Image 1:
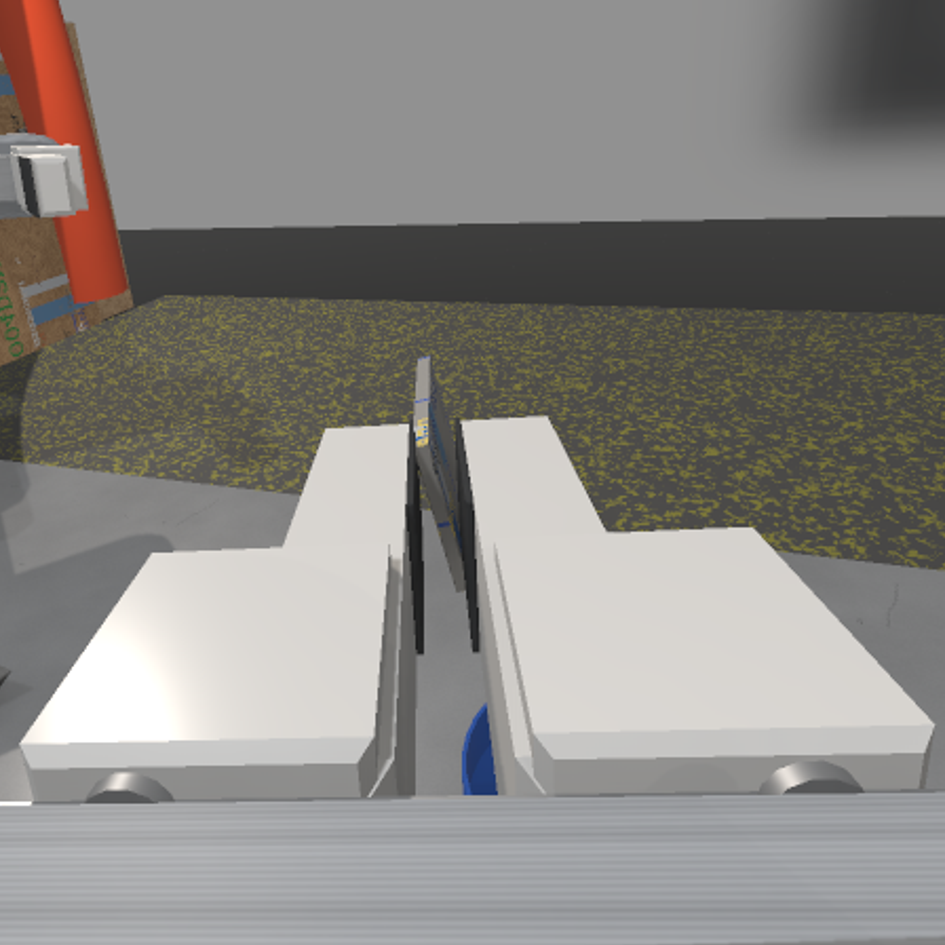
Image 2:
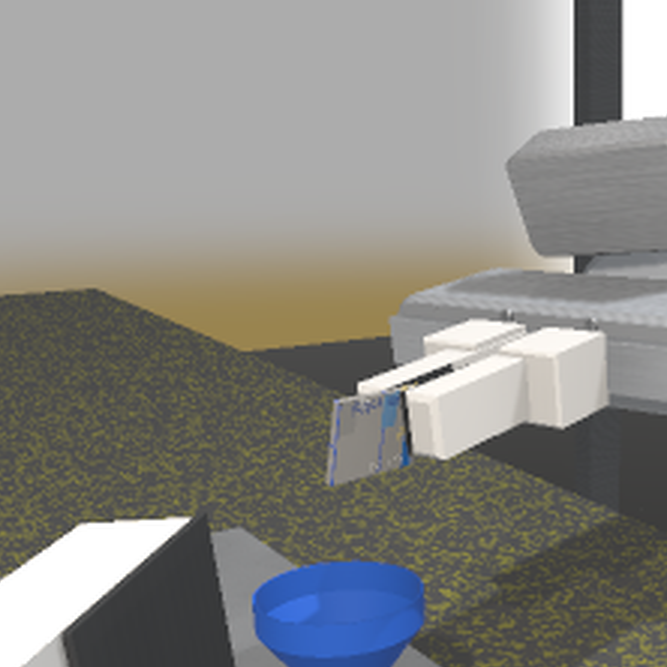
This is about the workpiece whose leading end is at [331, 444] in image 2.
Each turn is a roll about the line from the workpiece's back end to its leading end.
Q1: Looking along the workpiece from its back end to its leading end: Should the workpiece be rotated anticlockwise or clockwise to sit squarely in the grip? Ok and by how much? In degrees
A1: clockwise, 12°
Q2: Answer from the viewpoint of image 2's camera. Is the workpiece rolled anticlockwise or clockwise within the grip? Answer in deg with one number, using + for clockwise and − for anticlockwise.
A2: 12
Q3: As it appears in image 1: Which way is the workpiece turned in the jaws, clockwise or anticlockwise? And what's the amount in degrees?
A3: anticlockwise, 12°
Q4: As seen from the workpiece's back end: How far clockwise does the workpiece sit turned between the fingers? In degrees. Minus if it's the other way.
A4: -12
